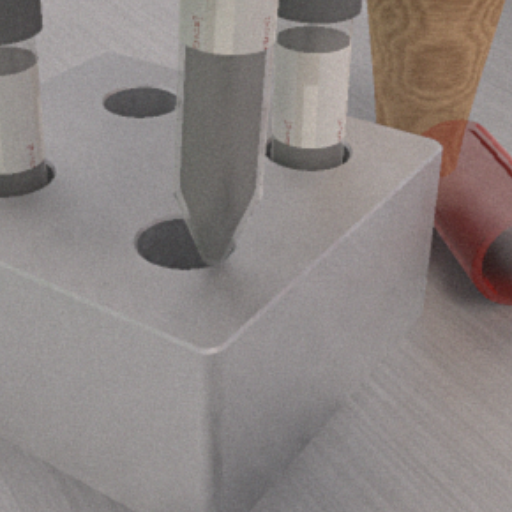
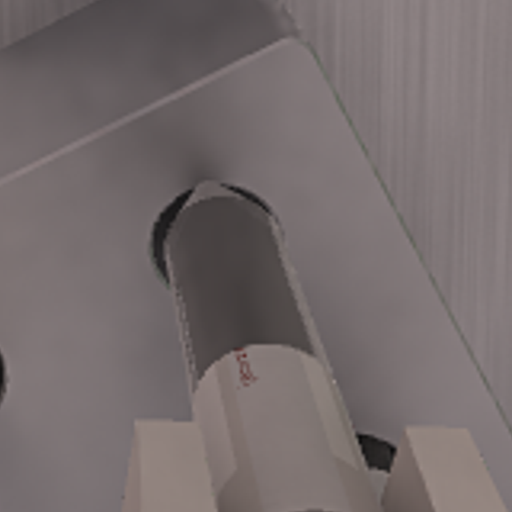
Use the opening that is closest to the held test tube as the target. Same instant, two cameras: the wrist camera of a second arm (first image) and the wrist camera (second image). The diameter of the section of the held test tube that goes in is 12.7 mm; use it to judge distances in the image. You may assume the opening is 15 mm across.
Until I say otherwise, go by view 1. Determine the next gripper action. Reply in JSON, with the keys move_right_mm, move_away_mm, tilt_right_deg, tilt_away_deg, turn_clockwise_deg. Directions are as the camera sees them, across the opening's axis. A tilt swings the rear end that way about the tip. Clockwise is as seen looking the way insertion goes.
{"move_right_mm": -4.2, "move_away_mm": 5.7, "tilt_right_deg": -3, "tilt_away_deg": -1, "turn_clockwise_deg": 0}
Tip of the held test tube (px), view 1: [213, 259]
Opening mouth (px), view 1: [185, 240]
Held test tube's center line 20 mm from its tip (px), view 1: [220, 138]
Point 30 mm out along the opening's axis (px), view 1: [183, 58]
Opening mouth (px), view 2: [216, 246]
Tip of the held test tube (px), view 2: [208, 192]
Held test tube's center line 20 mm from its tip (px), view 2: [238, 301]
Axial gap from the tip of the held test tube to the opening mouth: 0 mm
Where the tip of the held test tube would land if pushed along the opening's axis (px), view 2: [208, 191]
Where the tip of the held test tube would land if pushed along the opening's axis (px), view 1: [213, 261]
